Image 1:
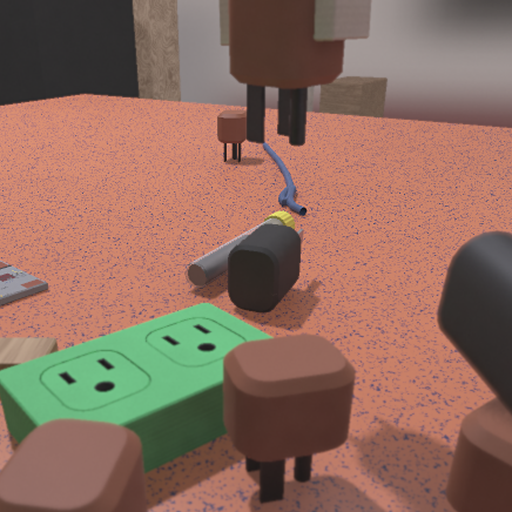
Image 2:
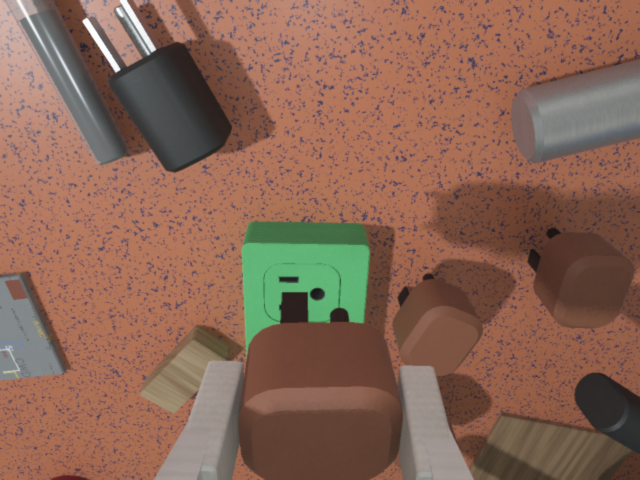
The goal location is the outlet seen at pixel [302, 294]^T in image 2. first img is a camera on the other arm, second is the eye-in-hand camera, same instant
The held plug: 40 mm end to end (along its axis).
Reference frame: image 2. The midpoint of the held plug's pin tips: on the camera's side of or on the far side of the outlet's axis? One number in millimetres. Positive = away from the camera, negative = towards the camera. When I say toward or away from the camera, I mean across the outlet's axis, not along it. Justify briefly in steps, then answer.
Image 2: tip at (315, 314), outlet at (302, 294)
Image 1: tip at (282, 141), outlet at (195, 340)
Let g be the gap along the axis, d the offset away from image 2's camera, and s the offset to the right in image 2
s ≈ 4.1 mm
In image 2 it looks 5.0 mm out along the axis: 0.54 g + 0.84 d - 0.02 s = 5.0
In image 1 it looks 58.8 mm out along the axis: 0.88 g - 0.28 d - 0.38 s = 58.8
Solving: g = 58.5 mm, d = -31.6 mm
Answer: -31.6
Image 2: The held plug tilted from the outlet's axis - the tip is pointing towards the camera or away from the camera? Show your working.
Tip at (315, 314)
30 mm back along its center line: (319, 406)
If it were straight, that would be at (317, 403)
The difference has a component of 3.5 px away from the camera
At about 3.77 px/mm, that's 3.5 / 3.77 = 0.9 mm
Its tail end leans asin(0.9 / 30) = 2° that way, so its tip points towards the camera
Answer: towards
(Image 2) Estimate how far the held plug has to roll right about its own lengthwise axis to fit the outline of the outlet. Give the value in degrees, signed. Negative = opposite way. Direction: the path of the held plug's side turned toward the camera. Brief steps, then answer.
Across its tip, its midline runs from (282, 314) to (348, 313)
Matched to the outlet, that would run from (282, 314) to (348, 314)
So it's rolled about 1° left
Answer: 1
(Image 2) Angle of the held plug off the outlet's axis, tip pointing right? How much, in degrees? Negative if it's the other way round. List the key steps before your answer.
Tip at (315, 314)
30 mm back along its center line: (319, 406)
If it were straight, that would be at (317, 403)
The difference has a component of 2.2 px right
At about 5.07 px/mm, that's 2.2 / 5.07 = 0.4 mm
Its tail end leans asin(0.4 / 30) = 1° that way, so its tip points left
Answer: -1
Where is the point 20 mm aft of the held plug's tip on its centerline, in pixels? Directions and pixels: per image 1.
(285, 68)
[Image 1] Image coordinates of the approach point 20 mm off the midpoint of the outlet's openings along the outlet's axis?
(193, 283)
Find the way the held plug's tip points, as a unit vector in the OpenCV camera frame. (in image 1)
[0.03, 0.85, 0.52]
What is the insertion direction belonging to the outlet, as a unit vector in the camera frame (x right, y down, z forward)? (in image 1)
[0.02, 0.87, 0.49]
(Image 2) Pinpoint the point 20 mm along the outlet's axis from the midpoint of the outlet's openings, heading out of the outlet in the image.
(301, 325)
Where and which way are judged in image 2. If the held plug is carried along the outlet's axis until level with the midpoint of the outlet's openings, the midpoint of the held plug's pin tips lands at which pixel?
(313, 218)
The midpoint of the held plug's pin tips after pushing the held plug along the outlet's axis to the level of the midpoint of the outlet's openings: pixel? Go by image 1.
(275, 316)
